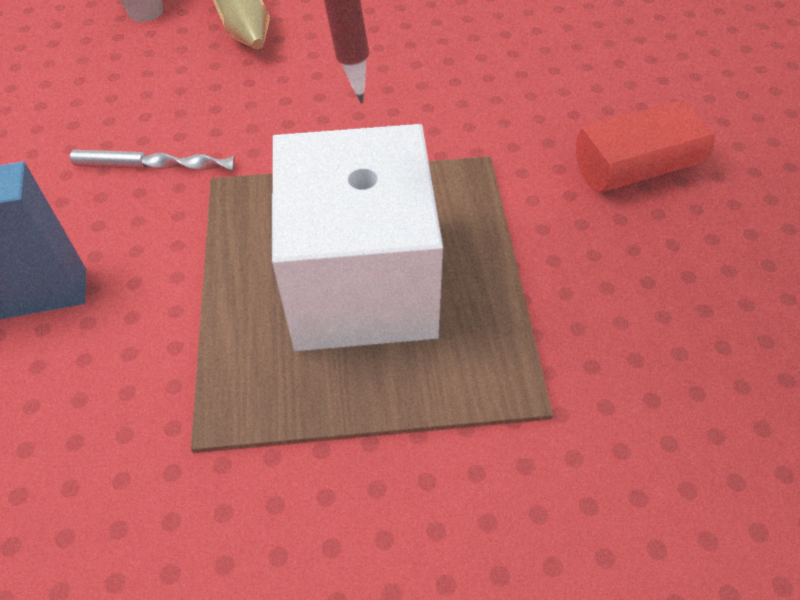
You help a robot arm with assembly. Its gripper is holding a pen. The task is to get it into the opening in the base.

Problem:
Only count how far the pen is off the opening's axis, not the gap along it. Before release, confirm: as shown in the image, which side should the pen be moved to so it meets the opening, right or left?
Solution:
Left
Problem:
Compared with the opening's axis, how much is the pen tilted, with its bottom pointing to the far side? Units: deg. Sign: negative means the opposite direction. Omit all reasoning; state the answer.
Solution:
-1
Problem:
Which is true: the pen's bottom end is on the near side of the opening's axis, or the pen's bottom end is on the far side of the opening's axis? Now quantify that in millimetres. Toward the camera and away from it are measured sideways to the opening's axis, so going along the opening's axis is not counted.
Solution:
far side, 2.9 mm
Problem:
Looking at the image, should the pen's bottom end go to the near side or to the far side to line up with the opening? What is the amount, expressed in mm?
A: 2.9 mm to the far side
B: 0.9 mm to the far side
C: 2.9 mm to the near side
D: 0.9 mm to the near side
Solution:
C
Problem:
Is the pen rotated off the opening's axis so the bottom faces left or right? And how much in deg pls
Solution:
right, 6°
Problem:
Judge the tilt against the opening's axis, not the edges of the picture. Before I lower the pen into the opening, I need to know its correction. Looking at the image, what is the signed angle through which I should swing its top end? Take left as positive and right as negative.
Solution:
-6°
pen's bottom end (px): [361, 102]
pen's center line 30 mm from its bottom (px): [346, 24]
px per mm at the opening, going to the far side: 1.9
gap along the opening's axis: 33.2 mm
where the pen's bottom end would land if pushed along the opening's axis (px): [366, 173]
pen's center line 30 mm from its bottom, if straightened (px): [356, 24]
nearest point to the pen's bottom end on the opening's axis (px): [357, 108]
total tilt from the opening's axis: 6°
